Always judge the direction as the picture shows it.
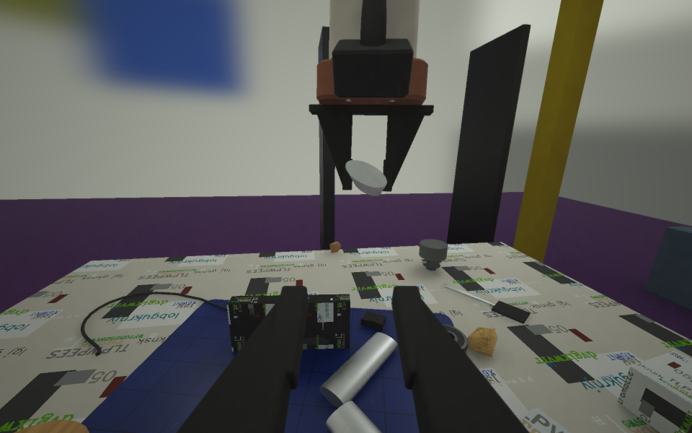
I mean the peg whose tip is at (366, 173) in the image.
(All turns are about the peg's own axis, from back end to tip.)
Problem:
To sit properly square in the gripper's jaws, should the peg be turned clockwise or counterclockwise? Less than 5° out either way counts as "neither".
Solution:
counterclockwise
